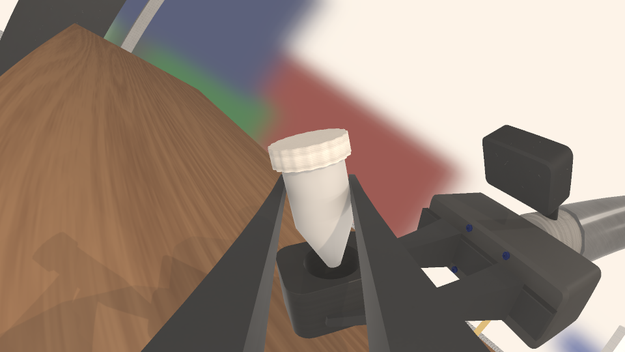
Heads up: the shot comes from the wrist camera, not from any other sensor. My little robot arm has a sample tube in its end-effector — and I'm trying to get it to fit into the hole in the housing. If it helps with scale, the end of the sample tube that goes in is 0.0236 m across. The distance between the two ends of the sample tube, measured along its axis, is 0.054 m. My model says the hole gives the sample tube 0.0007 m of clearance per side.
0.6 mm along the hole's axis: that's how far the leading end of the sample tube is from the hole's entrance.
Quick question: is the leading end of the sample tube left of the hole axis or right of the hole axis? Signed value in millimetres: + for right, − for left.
0.5
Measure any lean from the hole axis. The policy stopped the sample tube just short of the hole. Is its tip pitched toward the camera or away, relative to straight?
Its tip is pitched toward the camera.
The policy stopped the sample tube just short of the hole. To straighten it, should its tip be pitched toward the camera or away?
Its tip should be pitched away from the camera.
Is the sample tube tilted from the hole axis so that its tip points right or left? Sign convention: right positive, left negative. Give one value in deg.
6.7
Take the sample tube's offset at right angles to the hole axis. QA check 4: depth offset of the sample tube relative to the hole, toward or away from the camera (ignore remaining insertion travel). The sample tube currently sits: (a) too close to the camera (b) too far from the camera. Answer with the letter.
a
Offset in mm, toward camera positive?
3.2 mm
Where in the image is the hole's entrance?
(332, 260)
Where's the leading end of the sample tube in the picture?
(333, 263)
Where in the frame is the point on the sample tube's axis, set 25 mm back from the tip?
(322, 210)
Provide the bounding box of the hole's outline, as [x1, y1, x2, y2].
[303, 243, 361, 279]
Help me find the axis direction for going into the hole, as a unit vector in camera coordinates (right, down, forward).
[0.09, 0.92, 0.38]
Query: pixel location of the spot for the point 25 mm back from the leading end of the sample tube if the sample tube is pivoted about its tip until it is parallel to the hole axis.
(330, 212)
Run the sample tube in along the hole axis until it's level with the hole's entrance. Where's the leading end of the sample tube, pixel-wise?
(334, 264)
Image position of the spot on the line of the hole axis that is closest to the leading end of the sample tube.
(332, 259)
